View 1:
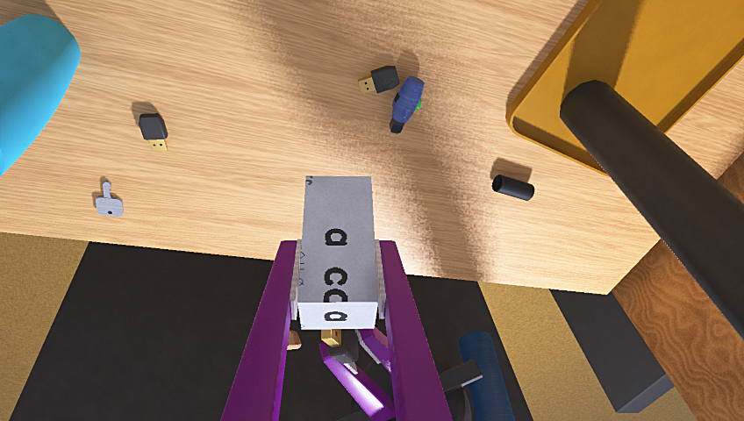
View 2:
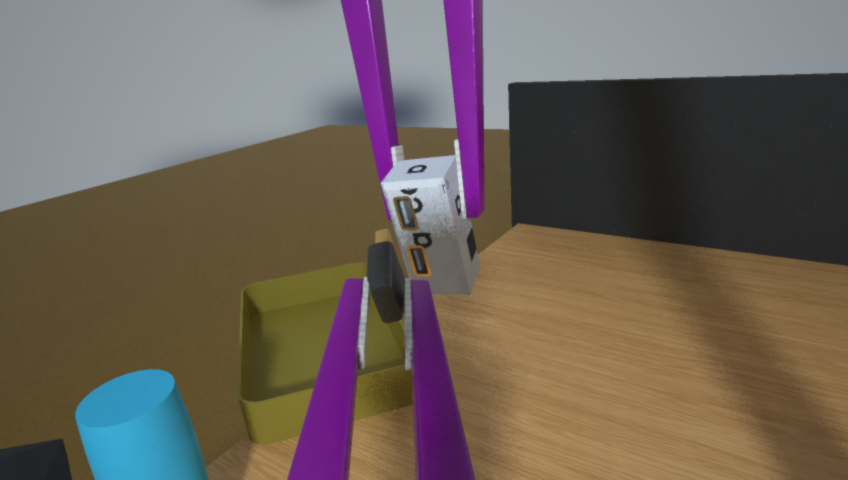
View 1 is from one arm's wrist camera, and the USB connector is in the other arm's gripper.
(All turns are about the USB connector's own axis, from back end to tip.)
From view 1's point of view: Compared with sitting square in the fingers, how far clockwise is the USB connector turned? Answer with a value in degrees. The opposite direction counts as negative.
17

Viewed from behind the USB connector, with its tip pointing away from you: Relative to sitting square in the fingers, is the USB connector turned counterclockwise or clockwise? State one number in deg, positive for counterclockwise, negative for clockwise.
17

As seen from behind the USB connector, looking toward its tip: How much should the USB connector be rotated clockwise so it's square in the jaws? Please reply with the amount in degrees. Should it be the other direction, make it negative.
17

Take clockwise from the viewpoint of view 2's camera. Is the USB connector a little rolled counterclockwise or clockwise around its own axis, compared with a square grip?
Counterclockwise
